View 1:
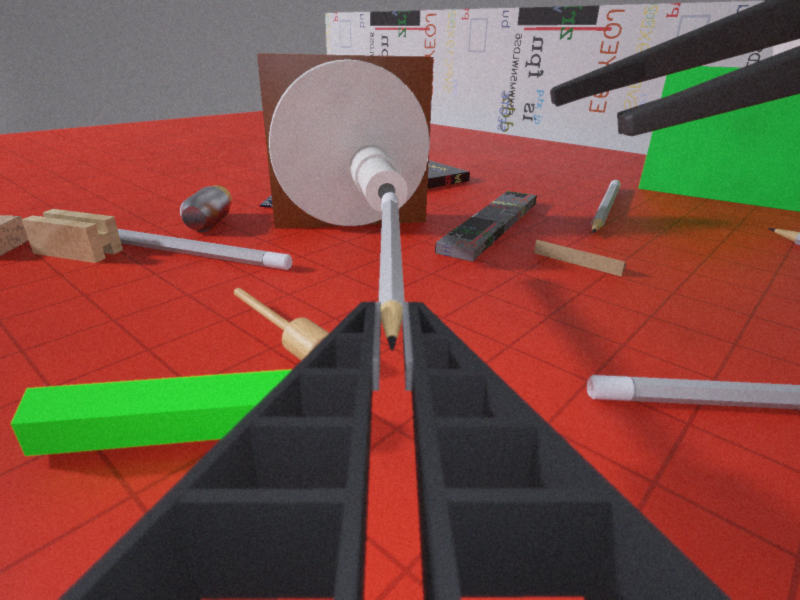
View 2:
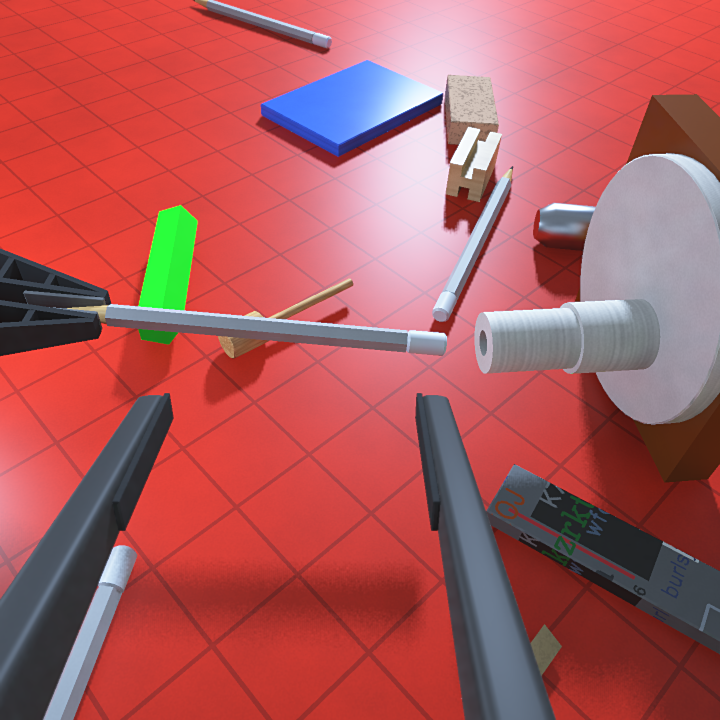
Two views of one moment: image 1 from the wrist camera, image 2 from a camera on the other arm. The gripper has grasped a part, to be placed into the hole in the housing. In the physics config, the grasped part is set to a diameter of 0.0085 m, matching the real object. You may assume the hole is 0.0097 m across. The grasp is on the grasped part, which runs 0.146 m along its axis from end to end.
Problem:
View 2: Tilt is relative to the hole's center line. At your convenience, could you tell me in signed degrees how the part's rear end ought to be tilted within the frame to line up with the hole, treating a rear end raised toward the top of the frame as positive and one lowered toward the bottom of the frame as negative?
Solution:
-8°

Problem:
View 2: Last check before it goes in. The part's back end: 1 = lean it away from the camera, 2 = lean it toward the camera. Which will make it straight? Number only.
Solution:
2

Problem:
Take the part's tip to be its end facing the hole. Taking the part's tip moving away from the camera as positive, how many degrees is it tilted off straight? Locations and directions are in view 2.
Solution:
-6°
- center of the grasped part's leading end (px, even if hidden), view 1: (390, 200)
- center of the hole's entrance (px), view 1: (386, 191)
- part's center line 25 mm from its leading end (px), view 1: (390, 213)
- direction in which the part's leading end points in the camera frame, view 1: [-0.02, -0.45, 0.90]
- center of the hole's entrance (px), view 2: (483, 343)
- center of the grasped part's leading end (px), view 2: (445, 344)
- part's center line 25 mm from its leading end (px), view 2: (378, 338)
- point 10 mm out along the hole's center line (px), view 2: (456, 344)
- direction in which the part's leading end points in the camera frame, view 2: [1.00, 0.09, 0.00]
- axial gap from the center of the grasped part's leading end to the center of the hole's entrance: 14.1 mm
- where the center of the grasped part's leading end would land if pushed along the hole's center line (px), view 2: (482, 342)
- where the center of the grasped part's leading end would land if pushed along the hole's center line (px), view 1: (385, 192)

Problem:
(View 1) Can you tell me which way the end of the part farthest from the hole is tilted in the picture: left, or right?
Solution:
Left

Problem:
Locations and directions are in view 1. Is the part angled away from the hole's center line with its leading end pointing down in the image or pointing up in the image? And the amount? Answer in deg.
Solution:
2° down
